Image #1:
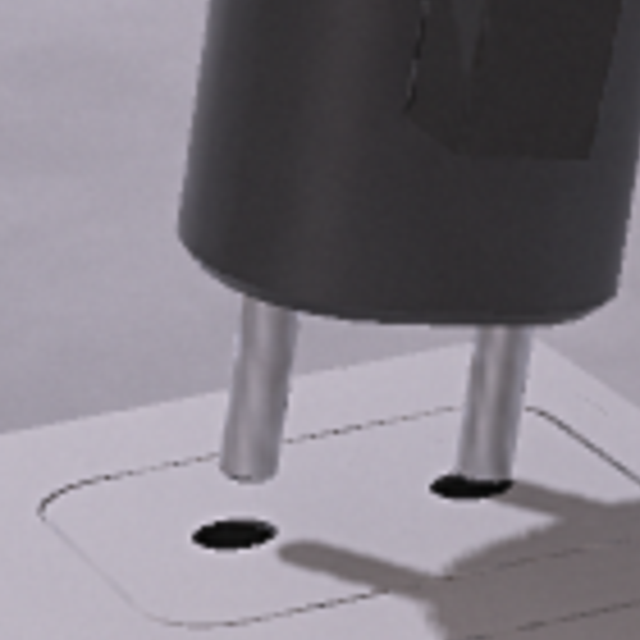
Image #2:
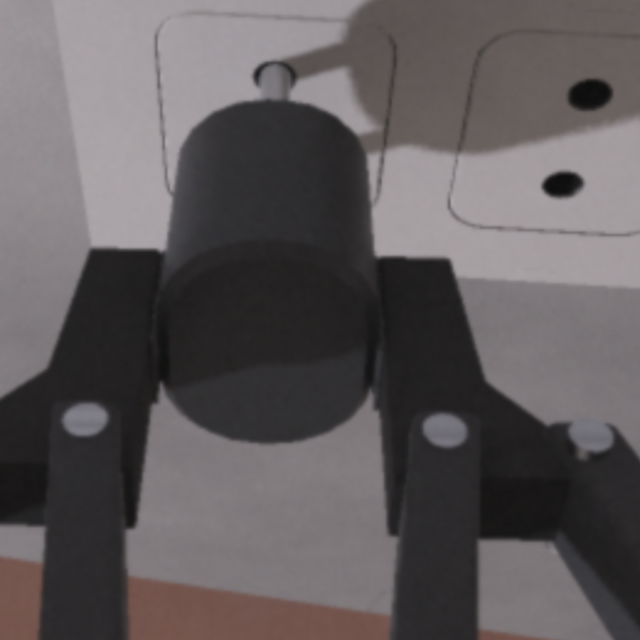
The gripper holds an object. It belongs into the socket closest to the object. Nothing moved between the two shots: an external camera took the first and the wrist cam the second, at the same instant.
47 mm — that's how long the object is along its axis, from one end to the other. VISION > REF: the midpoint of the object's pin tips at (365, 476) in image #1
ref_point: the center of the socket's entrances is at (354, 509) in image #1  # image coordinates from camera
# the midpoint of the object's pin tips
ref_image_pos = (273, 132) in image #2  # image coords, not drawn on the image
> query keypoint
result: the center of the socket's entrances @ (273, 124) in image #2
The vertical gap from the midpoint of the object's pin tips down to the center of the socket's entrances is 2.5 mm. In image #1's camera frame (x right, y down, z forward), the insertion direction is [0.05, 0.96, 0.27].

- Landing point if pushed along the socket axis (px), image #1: (367, 507)
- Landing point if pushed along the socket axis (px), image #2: (275, 119)
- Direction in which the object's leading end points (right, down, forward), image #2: [0.02, -0.63, 0.77]
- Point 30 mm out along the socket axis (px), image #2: (258, 286)

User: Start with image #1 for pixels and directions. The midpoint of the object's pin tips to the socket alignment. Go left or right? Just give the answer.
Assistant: Left

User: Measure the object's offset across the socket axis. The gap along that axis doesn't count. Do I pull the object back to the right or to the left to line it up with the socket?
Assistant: left
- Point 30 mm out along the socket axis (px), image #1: (327, 123)

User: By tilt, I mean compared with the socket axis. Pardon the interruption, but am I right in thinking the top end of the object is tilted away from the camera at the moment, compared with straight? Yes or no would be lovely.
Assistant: Yes

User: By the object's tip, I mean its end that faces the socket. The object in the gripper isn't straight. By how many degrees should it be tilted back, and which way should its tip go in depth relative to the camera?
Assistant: 2°, tip away from the camera
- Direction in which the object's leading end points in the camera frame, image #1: [-0.15, 0.96, 0.22]

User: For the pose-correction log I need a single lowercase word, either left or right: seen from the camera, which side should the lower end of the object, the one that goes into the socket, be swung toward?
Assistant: right

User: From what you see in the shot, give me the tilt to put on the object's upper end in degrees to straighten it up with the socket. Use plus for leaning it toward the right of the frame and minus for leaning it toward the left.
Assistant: -12°
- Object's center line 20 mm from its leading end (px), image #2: (271, 216)
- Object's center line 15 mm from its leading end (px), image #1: (394, 284)
